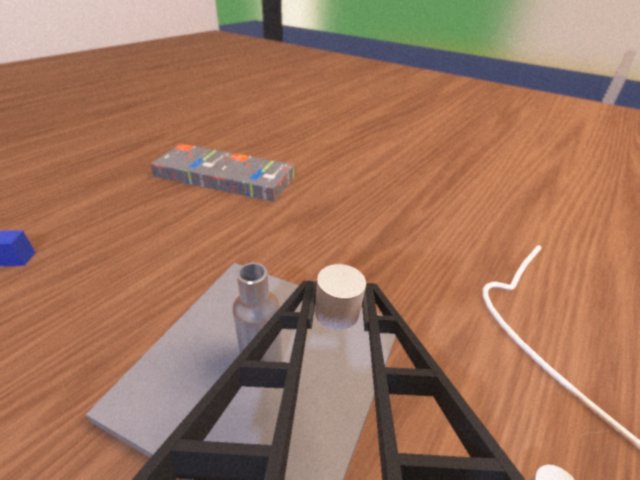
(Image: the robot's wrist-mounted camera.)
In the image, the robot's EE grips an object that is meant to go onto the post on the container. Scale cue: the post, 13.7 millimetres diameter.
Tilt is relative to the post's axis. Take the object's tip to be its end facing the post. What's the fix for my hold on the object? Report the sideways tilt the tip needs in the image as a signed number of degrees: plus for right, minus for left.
3°
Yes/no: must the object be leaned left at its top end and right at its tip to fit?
yes
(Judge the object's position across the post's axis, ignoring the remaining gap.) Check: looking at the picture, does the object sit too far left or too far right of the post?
Too far right
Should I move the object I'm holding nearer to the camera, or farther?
I should move it farther.
